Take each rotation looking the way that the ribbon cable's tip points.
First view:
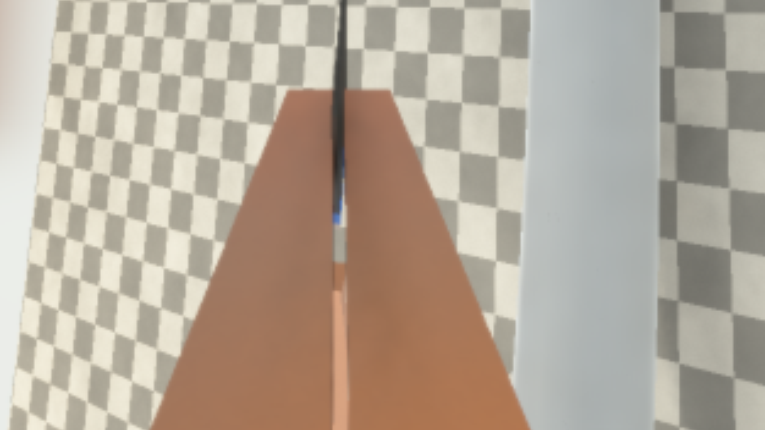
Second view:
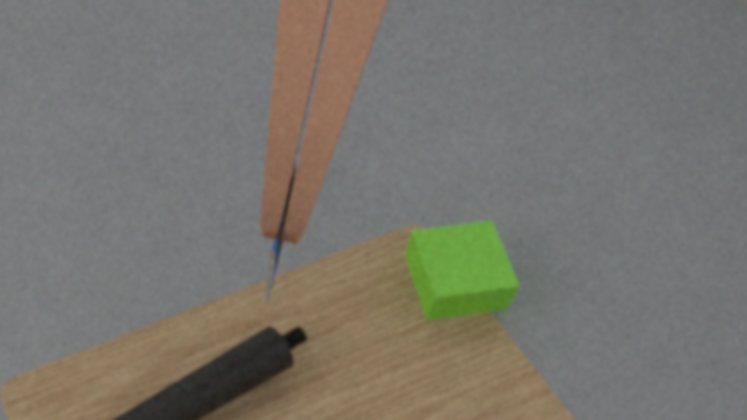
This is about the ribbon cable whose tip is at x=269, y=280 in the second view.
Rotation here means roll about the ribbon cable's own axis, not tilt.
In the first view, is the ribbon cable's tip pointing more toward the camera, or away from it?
away
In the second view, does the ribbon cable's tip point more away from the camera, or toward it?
toward
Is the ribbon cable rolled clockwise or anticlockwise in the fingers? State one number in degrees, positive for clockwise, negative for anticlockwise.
5
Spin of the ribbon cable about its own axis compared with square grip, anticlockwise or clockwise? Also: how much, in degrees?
clockwise, 5°
